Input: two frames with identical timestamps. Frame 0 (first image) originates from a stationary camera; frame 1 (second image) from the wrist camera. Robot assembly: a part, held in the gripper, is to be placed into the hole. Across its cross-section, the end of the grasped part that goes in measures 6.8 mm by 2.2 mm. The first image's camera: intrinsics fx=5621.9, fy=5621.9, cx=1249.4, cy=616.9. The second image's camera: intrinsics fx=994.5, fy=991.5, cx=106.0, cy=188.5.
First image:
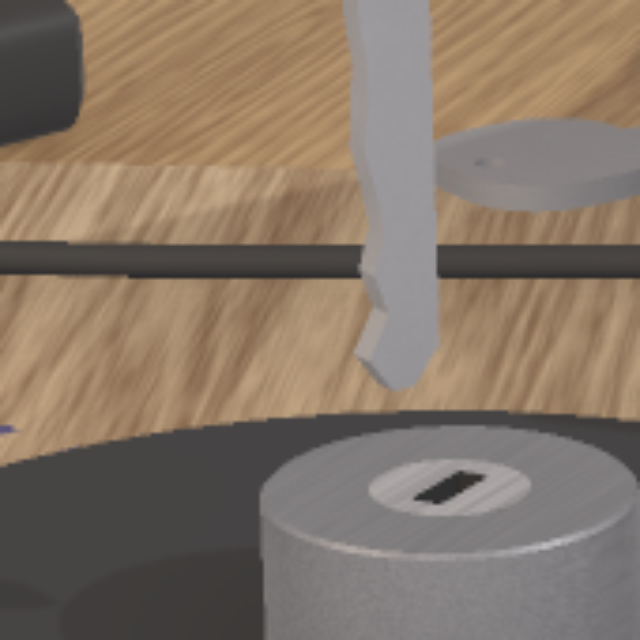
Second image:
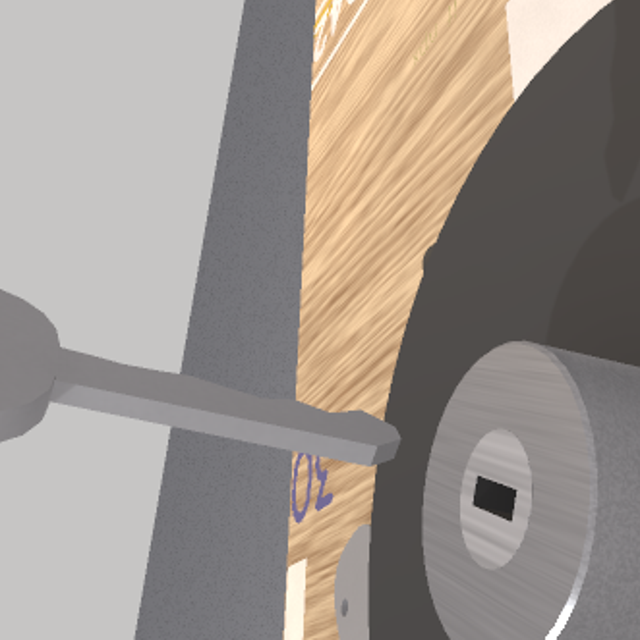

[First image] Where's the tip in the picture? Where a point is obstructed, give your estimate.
[396, 384]
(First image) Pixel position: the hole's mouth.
[450, 487]
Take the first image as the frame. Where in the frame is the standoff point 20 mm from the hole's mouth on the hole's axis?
[443, 250]
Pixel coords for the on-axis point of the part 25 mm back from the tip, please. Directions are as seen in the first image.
[386, 82]
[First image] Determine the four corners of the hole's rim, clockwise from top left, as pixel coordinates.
[409, 499], [459, 470], [490, 476], [440, 505]
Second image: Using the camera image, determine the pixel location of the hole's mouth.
[494, 497]
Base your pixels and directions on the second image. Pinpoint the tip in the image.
[394, 442]
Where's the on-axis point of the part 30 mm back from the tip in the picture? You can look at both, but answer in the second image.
[90, 380]
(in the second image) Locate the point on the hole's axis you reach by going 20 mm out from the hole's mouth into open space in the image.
[290, 454]
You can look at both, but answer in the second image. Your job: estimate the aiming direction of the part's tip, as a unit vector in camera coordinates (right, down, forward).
[0.97, 0.21, 0.07]
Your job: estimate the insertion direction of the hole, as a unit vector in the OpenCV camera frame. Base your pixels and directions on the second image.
[0.97, 0.23, 0.09]
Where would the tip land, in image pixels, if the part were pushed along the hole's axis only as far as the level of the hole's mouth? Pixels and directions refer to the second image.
[484, 462]
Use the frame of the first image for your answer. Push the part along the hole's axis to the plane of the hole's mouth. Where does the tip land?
[399, 493]
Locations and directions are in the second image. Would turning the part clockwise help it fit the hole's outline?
No.
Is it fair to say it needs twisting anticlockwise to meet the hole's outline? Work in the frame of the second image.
Yes
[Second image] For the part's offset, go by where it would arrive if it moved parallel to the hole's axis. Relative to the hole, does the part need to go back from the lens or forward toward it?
Forward toward the lens, 3 mm.
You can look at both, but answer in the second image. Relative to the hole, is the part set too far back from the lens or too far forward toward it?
Too far back from the lens, 3 mm.
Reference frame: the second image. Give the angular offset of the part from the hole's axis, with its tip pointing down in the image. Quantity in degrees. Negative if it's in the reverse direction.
-0.7
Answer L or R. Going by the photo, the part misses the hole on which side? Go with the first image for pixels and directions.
L
